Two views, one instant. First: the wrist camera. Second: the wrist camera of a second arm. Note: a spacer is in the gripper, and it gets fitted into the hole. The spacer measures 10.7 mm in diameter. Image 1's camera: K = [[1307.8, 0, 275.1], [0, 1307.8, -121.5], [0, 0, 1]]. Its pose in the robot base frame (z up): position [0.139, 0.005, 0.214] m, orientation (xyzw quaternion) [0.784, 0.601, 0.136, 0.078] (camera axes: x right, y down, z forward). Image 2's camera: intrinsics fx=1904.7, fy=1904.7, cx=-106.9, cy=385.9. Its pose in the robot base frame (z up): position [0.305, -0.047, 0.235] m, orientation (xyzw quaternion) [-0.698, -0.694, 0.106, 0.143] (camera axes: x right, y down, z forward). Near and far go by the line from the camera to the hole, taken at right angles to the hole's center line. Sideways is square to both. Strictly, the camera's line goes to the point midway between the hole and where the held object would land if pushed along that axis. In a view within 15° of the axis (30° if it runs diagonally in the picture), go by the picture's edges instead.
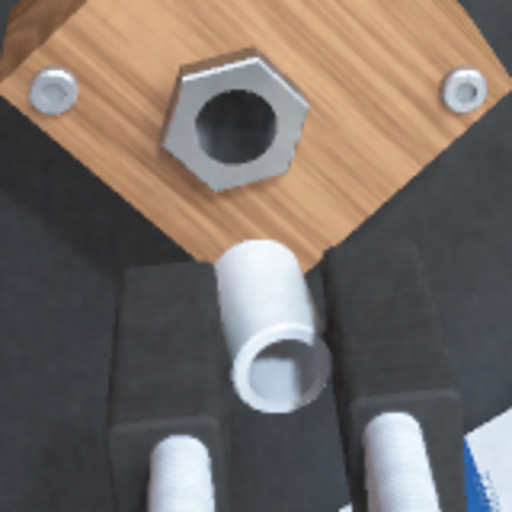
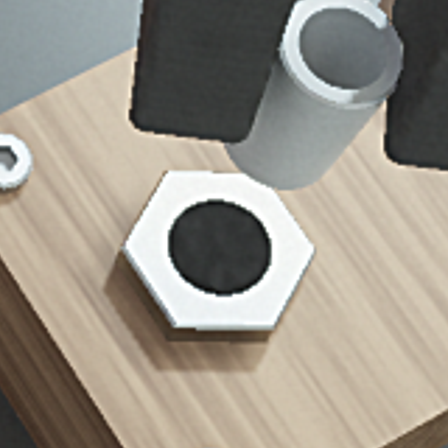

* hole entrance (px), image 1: (236, 127)
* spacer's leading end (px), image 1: (254, 281)
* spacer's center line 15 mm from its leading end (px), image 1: (282, 364)
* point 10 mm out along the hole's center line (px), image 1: (243, 163)
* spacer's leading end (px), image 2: (279, 135)
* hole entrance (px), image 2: (219, 247)
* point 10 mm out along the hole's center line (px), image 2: (241, 205)
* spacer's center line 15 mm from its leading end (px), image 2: (338, 53)
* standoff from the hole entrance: 30.8 mm
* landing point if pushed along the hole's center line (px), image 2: (207, 274)
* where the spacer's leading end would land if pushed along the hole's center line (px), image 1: (231, 150)
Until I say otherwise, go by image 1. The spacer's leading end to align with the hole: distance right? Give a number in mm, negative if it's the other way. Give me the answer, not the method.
+1.2
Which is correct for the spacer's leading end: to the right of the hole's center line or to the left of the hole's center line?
left
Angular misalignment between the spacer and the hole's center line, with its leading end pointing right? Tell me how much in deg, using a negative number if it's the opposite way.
-4.9
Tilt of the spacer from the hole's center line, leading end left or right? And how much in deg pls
left, 4.9 deg
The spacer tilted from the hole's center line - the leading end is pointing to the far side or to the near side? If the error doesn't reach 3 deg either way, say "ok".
ok
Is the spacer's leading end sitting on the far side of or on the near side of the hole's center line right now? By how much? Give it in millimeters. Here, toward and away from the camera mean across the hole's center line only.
far side, 3.2 mm
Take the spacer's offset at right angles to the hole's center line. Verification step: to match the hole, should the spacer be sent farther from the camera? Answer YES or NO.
NO
